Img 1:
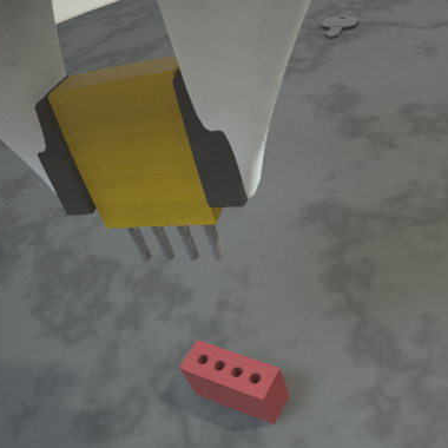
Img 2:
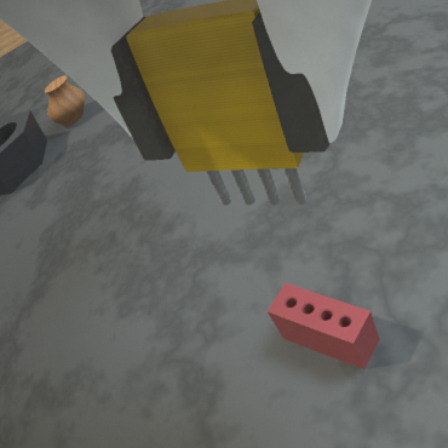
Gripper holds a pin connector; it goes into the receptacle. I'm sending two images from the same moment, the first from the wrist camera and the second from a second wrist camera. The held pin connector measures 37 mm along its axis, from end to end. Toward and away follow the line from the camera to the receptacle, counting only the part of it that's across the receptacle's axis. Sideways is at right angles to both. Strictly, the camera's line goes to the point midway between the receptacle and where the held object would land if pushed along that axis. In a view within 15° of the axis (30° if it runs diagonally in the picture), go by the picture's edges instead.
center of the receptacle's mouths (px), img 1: [227, 368]
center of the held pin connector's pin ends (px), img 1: [181, 256]
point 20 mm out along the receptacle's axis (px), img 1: [203, 317]
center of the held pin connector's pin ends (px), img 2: [262, 201]
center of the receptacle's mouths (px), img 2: [317, 311]
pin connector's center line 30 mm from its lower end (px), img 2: [207, 55]
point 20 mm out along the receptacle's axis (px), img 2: [293, 258]
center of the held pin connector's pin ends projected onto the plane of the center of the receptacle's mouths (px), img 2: [313, 313]
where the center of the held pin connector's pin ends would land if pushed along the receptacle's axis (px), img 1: [231, 366]

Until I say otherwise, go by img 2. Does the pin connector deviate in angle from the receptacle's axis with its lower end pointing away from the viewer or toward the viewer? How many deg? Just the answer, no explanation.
0 deg

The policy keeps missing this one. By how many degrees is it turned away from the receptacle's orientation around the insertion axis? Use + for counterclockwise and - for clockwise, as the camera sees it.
17°

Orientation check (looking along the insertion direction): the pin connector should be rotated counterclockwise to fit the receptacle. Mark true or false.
False

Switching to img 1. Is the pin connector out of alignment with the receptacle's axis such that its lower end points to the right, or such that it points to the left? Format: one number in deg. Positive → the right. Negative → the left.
0
